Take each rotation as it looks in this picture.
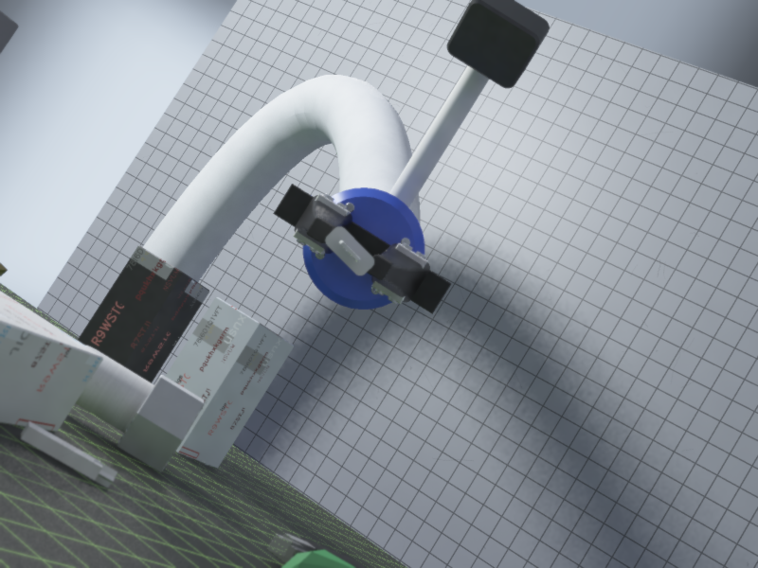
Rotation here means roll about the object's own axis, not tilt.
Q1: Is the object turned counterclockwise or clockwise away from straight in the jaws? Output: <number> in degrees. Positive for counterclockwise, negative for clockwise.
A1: -13
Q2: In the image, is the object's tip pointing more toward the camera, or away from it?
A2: Toward
